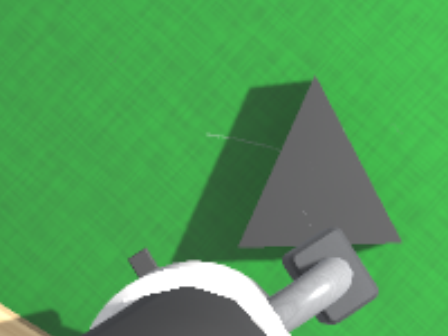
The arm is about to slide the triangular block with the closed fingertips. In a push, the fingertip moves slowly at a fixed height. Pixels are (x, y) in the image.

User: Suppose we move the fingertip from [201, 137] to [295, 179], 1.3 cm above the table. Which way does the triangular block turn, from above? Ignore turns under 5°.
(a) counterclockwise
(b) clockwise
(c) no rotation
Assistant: c

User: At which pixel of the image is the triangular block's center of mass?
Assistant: [317, 188]

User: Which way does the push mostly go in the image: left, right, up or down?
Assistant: right
